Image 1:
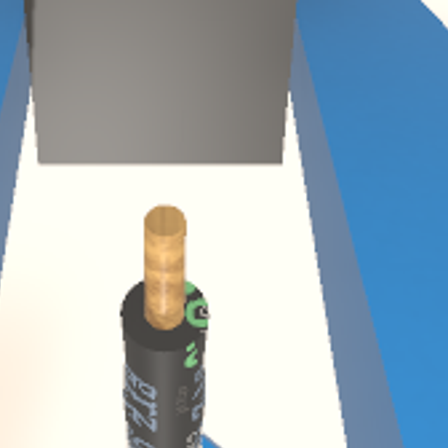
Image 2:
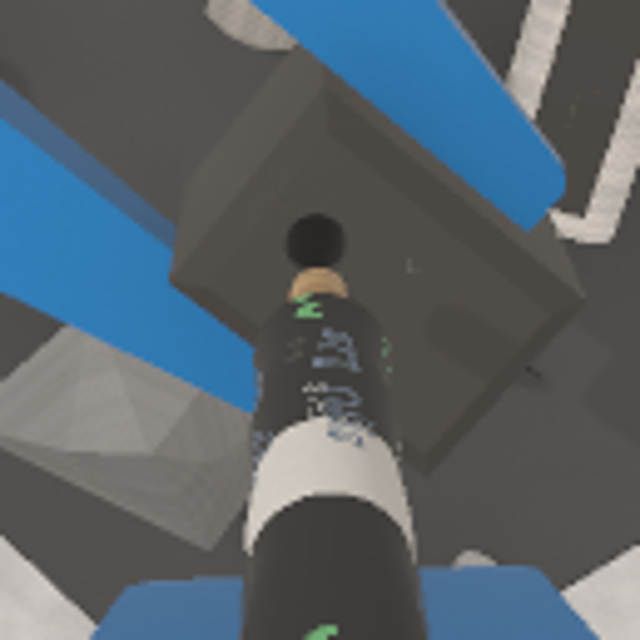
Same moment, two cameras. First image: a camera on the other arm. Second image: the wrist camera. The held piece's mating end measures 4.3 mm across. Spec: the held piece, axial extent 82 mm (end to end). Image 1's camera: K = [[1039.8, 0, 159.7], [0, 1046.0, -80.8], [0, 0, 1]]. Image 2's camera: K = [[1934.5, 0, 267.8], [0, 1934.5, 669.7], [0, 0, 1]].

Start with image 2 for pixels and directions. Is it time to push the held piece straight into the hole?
Yes. It's lined up and straight, so guide it straight in.
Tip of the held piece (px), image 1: (165, 220)
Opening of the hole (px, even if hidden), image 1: (165, 124)
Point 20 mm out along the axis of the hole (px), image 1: (164, 264)
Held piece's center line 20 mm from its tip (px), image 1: (164, 342)
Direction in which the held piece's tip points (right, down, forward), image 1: [0.00, -0.84, -0.55]
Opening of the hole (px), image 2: (316, 244)
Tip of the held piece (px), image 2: (318, 293)
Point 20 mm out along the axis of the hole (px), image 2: (319, 321)
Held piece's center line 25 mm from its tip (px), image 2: (323, 411)
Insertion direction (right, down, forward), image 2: [0.01, -0.49, 0.87]
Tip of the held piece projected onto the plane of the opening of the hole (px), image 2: (316, 244)
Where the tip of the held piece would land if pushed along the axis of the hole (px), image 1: (165, 124)
